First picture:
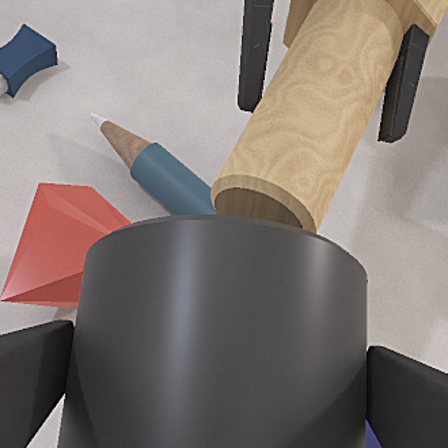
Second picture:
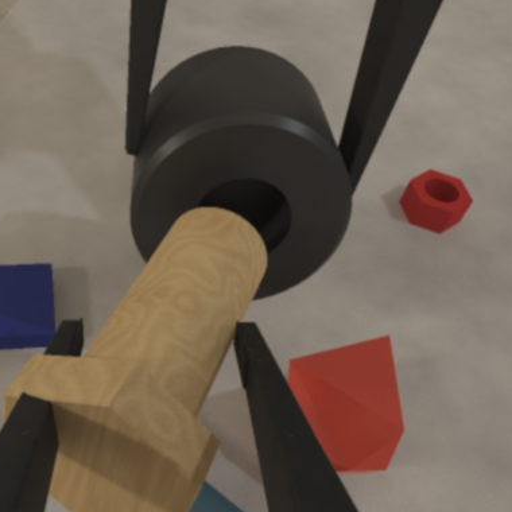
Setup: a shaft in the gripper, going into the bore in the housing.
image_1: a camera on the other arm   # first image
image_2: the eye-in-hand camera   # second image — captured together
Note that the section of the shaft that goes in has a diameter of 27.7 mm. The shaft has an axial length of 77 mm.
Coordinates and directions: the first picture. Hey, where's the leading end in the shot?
(258, 221)

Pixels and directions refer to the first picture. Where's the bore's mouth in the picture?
(224, 270)

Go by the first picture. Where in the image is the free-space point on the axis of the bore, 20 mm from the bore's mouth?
(230, 192)

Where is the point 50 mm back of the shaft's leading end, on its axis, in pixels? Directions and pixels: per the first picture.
(333, 75)

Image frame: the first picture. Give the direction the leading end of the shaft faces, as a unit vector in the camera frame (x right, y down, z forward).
[-0.43, 0.85, -0.32]

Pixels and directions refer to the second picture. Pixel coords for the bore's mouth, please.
(242, 222)

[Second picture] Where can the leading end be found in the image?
(219, 248)

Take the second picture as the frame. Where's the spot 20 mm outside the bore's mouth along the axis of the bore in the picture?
(248, 264)

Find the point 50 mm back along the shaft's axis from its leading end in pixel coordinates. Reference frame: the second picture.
(147, 375)

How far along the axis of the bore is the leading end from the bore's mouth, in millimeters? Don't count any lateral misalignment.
14 mm

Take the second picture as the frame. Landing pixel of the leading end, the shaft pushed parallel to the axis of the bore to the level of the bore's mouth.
(216, 220)

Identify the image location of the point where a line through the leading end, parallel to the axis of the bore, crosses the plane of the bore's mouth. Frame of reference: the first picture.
(255, 275)

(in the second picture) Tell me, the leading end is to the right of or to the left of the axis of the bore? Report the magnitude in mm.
left, 7 mm

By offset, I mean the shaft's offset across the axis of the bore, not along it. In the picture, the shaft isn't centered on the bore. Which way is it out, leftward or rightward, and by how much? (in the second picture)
Leftward, 7 mm

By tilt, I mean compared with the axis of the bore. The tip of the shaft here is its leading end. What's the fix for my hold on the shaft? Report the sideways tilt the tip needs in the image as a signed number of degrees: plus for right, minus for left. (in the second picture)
-21°

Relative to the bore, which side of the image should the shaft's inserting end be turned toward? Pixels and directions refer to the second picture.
Left

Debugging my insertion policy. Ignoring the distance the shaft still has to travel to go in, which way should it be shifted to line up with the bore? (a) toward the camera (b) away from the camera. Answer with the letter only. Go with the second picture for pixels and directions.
b

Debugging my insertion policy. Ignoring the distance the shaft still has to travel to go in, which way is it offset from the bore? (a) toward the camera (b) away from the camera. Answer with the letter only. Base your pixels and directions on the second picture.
a

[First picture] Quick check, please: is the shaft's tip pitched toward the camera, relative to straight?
Yes
